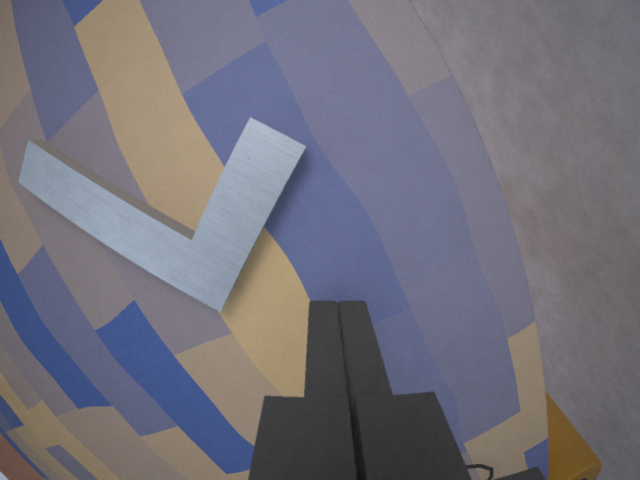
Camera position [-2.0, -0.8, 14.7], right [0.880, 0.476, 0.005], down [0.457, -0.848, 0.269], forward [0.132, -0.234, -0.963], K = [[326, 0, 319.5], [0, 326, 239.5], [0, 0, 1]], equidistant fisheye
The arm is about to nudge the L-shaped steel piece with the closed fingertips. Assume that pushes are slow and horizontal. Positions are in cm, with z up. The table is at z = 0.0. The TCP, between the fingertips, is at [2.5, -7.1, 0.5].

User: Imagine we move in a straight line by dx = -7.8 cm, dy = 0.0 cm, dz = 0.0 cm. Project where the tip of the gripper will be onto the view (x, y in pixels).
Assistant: [194, 240]

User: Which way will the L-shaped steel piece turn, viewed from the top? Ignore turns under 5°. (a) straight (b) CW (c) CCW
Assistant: a
